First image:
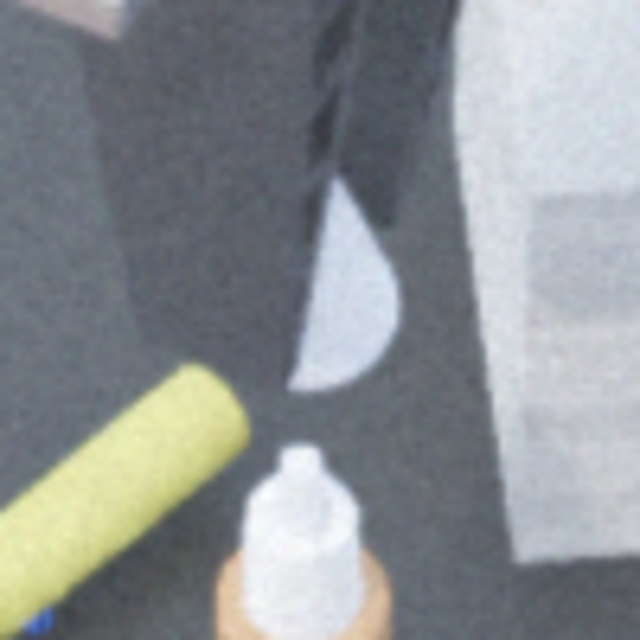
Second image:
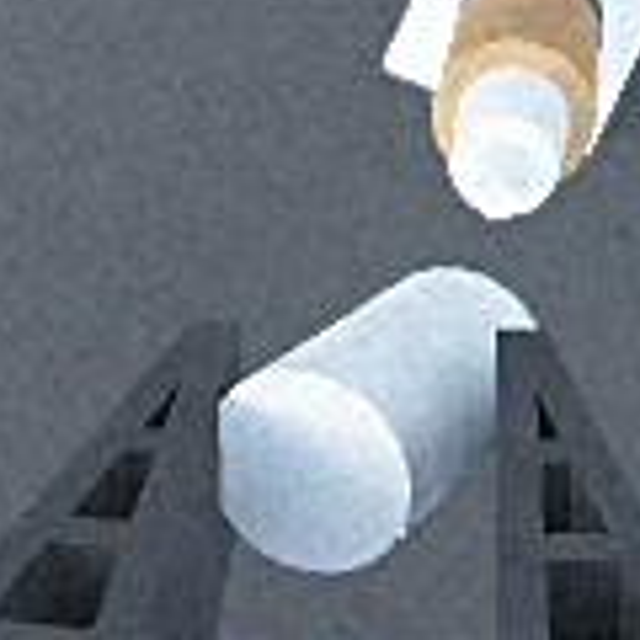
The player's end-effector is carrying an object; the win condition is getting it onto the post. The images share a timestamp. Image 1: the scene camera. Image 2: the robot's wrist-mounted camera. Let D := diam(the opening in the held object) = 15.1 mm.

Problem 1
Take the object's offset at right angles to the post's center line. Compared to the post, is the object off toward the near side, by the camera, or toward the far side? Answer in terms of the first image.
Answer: Toward the near side, 3 mm.
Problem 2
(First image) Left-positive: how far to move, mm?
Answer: 2 mm
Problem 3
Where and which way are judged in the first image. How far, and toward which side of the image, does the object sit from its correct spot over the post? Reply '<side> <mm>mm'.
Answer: right 2mm
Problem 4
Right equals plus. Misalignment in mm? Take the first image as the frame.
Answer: 2 mm
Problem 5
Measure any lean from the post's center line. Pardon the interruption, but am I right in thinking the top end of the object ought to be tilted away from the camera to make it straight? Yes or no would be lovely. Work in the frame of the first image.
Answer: Yes
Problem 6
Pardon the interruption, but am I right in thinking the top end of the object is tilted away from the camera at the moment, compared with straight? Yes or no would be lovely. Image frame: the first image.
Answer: No
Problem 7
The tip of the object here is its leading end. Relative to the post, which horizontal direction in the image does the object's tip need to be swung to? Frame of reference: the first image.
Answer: Left
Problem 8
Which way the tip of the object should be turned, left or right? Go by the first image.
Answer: It should be turned to the left.
